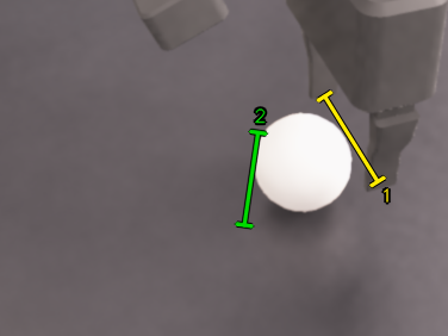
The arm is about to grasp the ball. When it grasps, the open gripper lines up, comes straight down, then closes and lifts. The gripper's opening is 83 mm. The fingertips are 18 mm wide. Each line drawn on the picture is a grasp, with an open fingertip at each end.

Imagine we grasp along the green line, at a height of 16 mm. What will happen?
It slips out as the fingers close.
